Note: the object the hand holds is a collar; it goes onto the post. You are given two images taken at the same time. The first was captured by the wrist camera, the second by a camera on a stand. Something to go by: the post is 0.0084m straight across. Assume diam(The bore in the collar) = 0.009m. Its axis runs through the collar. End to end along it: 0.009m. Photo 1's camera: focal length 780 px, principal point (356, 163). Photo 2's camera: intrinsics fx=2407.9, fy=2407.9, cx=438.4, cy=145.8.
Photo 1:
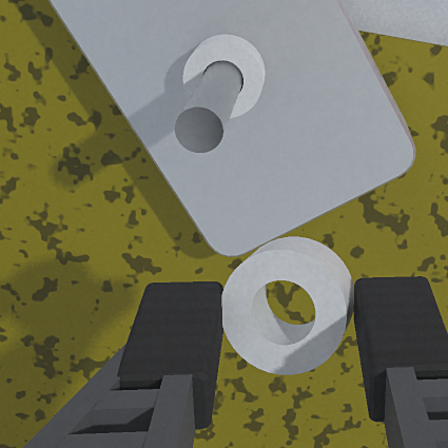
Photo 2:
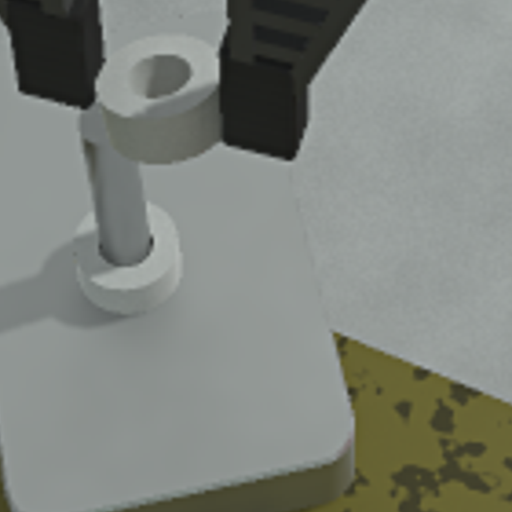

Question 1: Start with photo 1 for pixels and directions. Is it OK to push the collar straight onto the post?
Not yet. Swing the collar's tail end 13.4 degrees right and 10.0 degrees farther from the camera, pivoting on its leading end. Move the collar 21 mm left and 11 mm closer to the camera. Then push it straight on.
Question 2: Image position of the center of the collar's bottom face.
(296, 294)
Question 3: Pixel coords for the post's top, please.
(199, 130)
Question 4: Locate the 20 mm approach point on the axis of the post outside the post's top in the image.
(180, 169)
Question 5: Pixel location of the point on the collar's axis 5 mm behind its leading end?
(288, 304)
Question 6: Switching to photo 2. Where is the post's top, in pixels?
(105, 121)
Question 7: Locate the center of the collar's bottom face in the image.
(170, 123)
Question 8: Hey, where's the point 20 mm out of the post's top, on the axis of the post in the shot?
(93, 47)
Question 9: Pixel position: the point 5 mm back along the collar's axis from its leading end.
(163, 96)
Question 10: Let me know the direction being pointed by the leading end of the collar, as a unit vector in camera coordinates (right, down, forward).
[0.10, 0.73, 0.68]
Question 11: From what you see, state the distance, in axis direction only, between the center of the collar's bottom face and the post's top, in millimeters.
30 mm
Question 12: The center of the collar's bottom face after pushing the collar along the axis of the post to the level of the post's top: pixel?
(184, 233)
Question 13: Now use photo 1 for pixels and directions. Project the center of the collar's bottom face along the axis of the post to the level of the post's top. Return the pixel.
(300, 213)
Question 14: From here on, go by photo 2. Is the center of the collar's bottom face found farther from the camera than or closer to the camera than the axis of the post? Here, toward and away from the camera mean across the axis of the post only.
Closer
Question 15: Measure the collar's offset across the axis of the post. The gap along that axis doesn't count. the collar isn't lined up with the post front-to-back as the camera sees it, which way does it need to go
back, away from the camera
